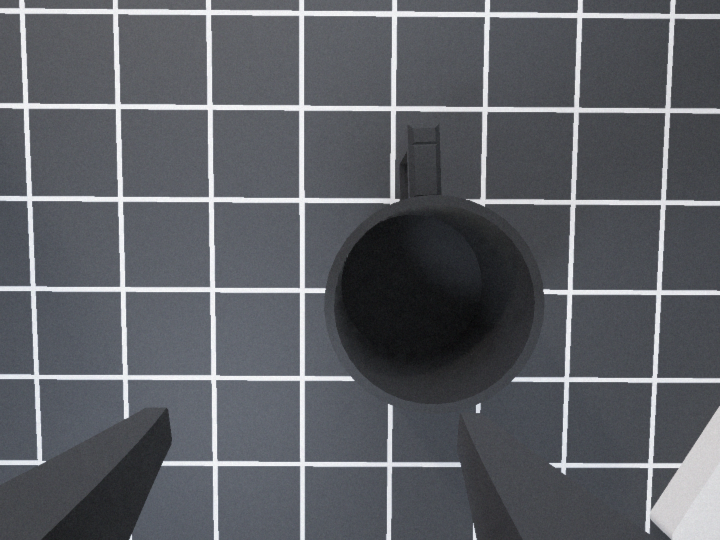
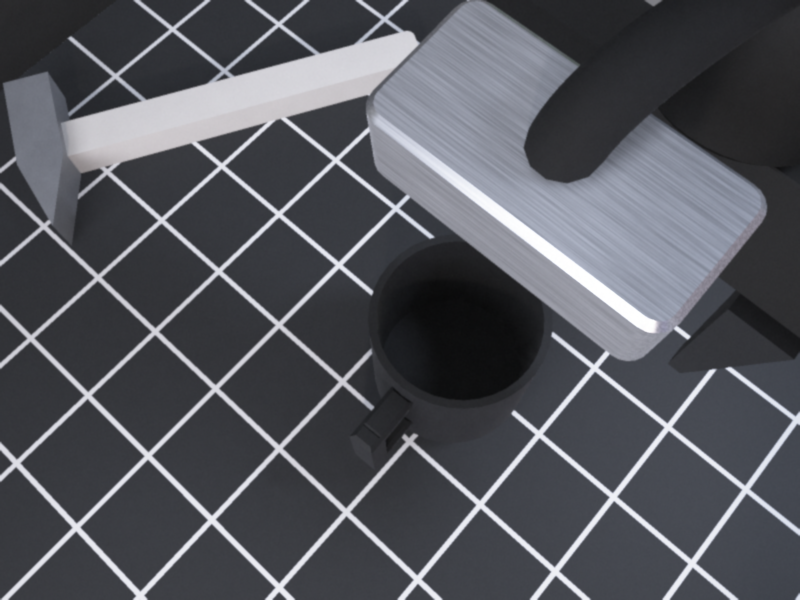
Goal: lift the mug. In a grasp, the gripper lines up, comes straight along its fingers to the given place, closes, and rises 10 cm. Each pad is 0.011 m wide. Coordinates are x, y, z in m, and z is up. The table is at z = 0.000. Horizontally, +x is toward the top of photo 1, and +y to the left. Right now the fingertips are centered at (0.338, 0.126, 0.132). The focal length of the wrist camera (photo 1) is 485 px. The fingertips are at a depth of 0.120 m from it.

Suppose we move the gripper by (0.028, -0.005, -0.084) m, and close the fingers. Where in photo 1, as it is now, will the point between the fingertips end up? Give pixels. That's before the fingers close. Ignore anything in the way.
(343, 280)

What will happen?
It's held firmly, and lifts cleanly.
